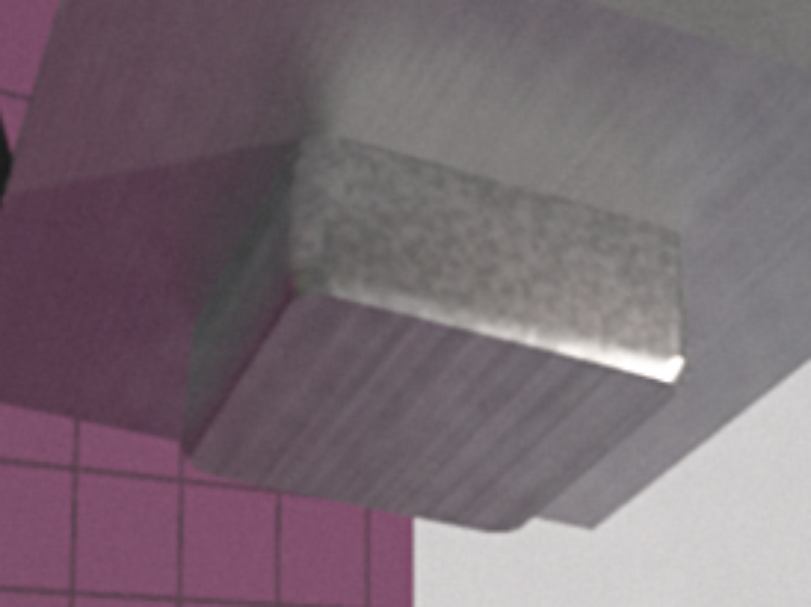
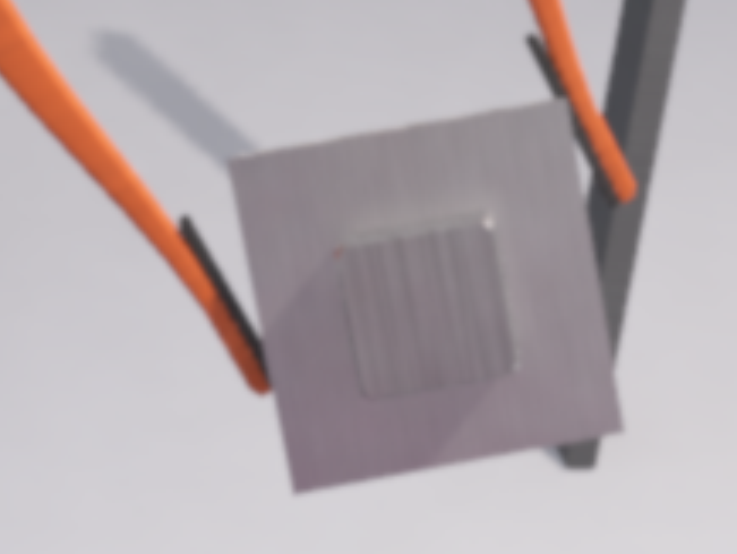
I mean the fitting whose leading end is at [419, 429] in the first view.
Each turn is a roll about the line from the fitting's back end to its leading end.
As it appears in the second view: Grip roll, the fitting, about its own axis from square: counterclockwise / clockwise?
clockwise
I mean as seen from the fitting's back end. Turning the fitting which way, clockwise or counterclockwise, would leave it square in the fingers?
clockwise
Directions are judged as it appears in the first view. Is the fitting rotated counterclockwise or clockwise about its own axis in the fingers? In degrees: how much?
clockwise, 17.4°
